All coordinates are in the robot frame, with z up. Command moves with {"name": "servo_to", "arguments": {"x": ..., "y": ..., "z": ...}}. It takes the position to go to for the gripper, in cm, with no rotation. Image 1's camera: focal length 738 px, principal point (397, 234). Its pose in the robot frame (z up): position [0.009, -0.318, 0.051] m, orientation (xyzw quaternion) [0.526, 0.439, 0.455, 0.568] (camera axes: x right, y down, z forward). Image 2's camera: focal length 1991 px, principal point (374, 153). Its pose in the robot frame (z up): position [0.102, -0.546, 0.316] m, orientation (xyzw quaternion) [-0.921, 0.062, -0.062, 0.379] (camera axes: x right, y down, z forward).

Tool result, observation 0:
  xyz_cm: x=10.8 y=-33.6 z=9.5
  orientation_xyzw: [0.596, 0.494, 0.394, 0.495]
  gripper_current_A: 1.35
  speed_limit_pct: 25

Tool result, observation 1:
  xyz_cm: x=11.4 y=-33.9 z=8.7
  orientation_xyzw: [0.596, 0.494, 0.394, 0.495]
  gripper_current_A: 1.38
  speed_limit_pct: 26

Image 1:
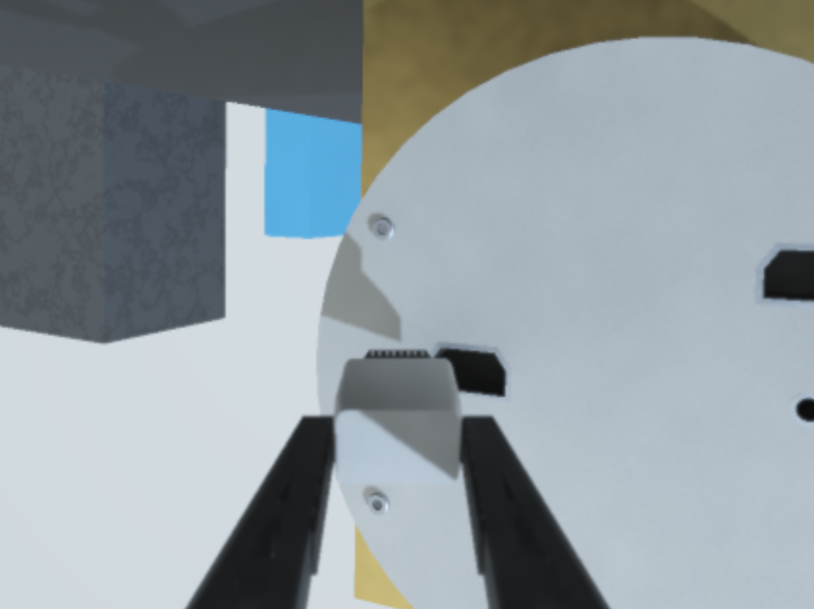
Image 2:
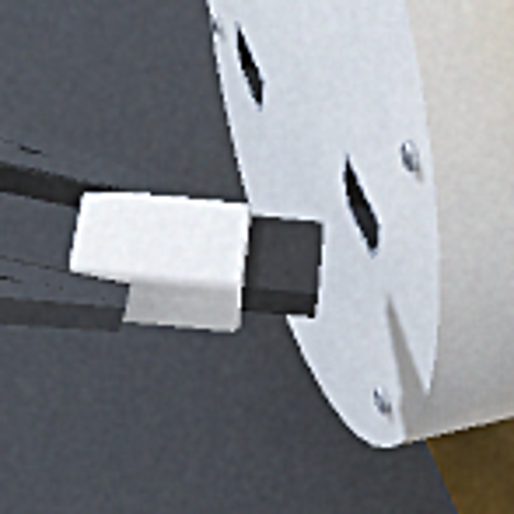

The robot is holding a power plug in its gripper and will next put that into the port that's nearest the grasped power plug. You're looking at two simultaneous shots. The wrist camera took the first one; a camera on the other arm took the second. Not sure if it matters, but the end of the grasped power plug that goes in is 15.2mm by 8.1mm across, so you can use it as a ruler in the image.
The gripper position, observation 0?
x=10.8 y=-33.6 z=9.5
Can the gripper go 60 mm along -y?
{"name": "servo_to", "arguments": {"x": 11.4, "y": -39.9, "z": 8.7}}
